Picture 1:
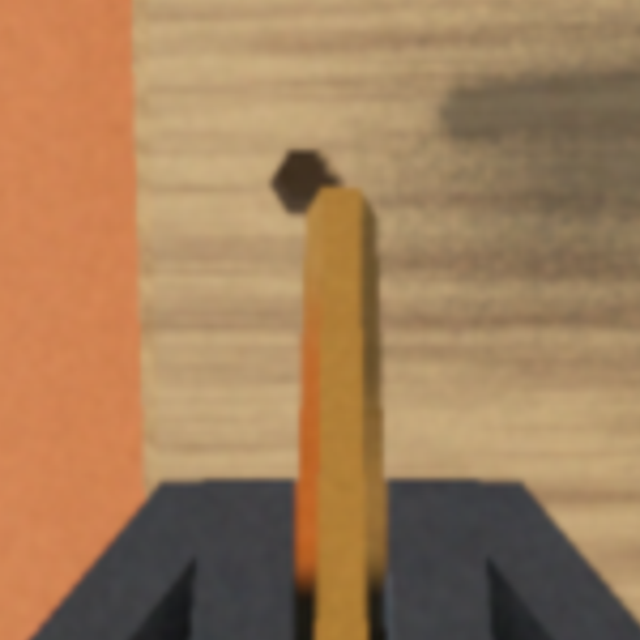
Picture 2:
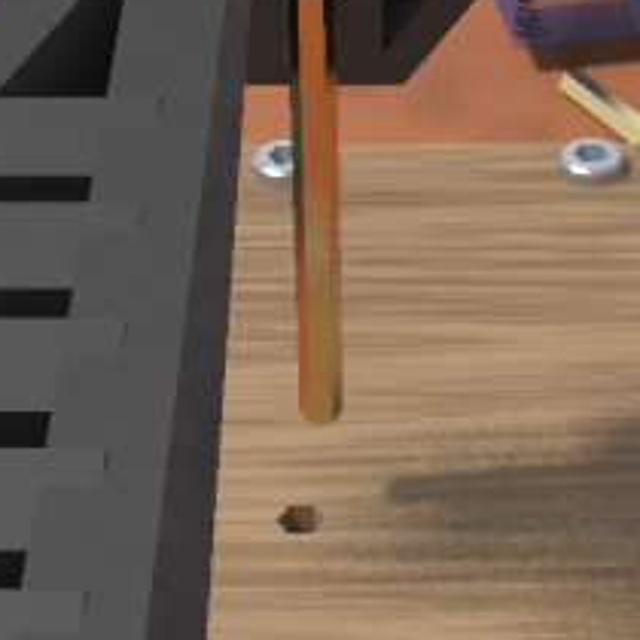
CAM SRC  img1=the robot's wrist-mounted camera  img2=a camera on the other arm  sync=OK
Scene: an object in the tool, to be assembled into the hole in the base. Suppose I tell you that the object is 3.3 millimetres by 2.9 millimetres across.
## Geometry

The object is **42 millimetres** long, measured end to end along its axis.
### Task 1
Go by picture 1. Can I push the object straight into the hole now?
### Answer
No. Tilt the object's rear end 9 deg up in the image, pivoting on its tip. Shift the object 1.8 mm left and 0.8 mm down in the image. Then push it straight in.
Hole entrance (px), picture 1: x=307, y=183
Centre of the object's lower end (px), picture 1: x=341, y=214
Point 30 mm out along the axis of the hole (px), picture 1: x=292, y=354
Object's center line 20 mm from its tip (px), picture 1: x=341, y=408
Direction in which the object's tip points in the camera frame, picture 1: [0.00, -0.50, 0.86]
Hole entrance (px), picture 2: x=300, y=519
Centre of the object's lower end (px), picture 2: x=321, y=412
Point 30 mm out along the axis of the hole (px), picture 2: x=291, y=195
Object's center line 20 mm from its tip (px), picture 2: x=316, y=219
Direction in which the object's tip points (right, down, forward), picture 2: [-0.02, 0.78, 0.62]
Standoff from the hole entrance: 9.8 mm
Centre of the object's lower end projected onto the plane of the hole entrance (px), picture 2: x=323, y=512
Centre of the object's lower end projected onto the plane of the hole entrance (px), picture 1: x=342, y=167
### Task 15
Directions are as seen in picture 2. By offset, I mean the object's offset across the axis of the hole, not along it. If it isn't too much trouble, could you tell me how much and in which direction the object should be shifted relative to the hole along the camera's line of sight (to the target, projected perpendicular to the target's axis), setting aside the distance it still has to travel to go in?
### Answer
0.7 mm toward the camera
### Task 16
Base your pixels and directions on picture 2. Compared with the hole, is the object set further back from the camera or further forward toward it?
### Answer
Further back
